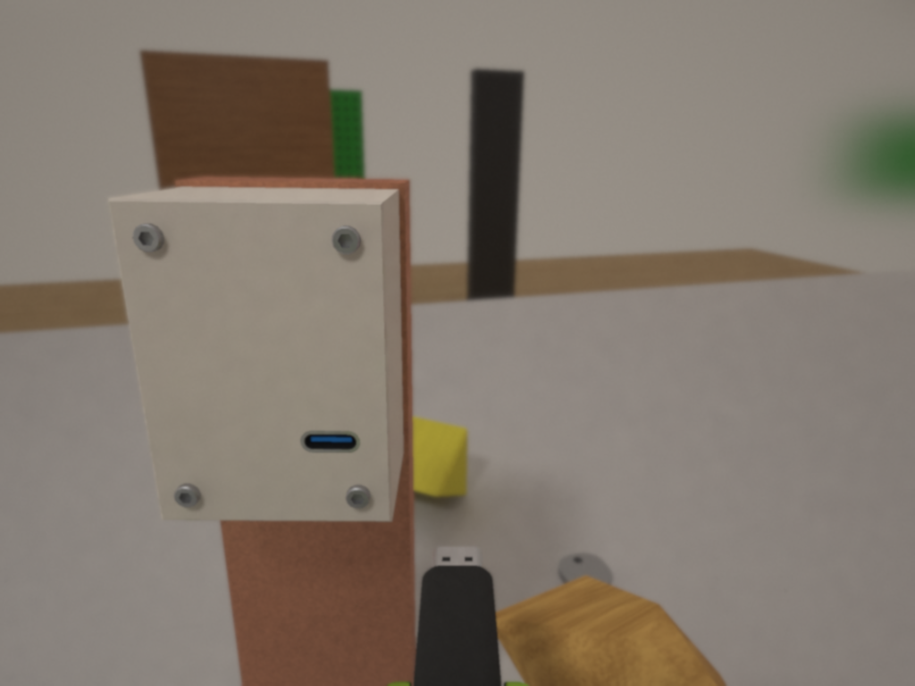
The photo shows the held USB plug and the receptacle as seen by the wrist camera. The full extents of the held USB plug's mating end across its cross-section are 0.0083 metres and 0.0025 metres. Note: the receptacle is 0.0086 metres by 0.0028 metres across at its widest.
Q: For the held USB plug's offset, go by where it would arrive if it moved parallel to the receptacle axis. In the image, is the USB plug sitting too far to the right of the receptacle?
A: Yes
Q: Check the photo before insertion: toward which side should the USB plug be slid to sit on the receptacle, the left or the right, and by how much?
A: The left, 23.9 mm
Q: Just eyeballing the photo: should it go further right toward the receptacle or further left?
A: It should go further left.
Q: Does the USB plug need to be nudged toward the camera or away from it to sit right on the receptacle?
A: Toward it
